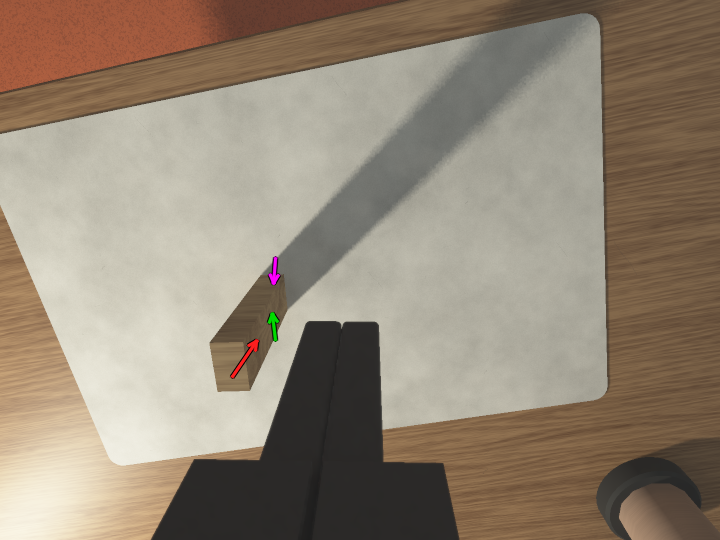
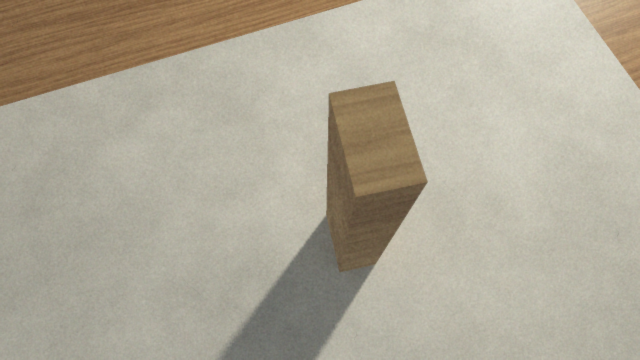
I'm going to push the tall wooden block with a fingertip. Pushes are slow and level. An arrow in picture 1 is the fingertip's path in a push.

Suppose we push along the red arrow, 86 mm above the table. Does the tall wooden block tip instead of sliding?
Yes.
